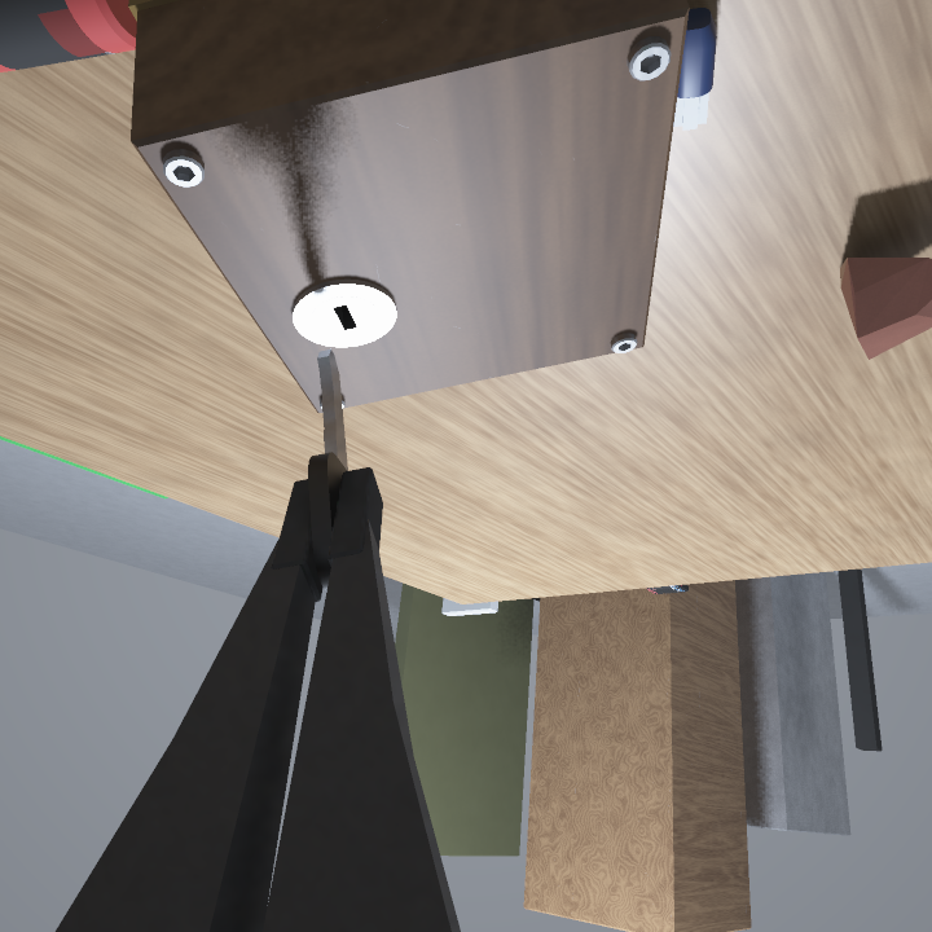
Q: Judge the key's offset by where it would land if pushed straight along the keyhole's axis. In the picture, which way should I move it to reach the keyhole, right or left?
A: right
